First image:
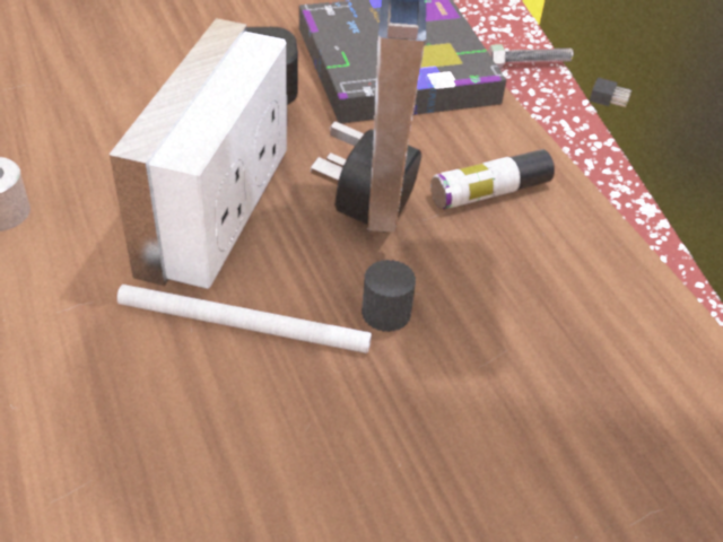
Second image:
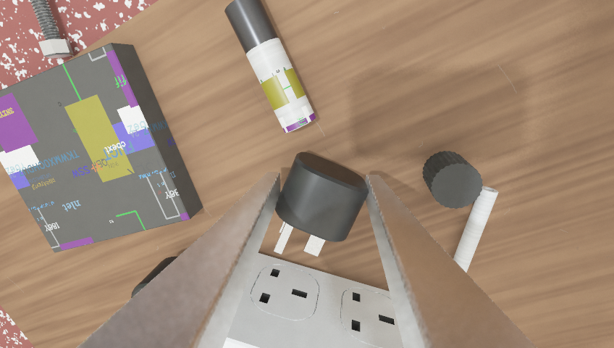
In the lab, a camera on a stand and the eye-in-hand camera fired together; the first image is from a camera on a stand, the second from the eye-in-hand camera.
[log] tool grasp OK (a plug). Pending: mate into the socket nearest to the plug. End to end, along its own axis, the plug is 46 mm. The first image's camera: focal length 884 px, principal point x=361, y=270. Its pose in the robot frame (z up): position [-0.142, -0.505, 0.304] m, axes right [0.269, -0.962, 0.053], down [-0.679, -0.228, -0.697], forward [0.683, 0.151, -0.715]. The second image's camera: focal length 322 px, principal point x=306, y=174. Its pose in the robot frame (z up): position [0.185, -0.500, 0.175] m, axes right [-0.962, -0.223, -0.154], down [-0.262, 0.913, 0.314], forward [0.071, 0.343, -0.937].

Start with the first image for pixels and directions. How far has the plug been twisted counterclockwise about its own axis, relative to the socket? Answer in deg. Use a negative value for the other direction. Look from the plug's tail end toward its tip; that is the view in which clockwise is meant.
5

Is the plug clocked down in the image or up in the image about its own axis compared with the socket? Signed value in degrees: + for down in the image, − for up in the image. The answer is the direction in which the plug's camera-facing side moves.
5

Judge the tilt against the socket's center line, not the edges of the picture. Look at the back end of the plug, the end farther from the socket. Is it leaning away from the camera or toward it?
Toward it

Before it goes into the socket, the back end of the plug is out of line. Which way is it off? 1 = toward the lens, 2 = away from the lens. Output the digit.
1

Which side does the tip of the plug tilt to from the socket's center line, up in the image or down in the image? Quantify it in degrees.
Up, 11°
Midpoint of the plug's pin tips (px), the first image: x=320, y=155
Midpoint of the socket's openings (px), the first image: x=267, y=144
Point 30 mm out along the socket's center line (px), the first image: x=324, y=156
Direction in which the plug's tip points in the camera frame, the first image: [-0.89, -0.41, 0.17]
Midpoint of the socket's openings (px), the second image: x=286, y=289
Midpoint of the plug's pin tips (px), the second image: x=297, y=247
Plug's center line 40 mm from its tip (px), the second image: x=327, y=180
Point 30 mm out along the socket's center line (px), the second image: x=298, y=244
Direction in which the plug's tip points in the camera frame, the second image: [-0.39, 0.89, 0.24]
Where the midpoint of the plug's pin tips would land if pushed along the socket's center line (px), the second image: x=286, y=289
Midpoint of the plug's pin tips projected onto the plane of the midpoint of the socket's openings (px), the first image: x=267, y=143
